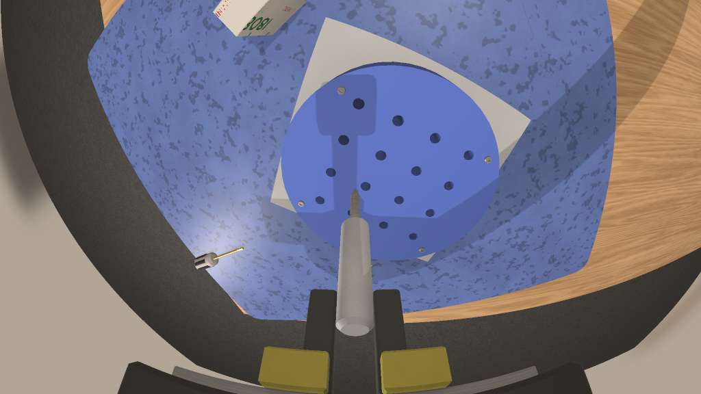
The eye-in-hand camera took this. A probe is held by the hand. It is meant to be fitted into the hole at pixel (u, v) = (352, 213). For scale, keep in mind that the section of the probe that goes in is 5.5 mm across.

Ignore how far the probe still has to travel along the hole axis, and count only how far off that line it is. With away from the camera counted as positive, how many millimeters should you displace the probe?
22 mm
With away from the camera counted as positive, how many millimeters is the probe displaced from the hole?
-22 mm
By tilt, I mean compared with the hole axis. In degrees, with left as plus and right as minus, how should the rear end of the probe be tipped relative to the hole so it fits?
+7°
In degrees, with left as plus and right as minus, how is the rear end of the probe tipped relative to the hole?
-7°
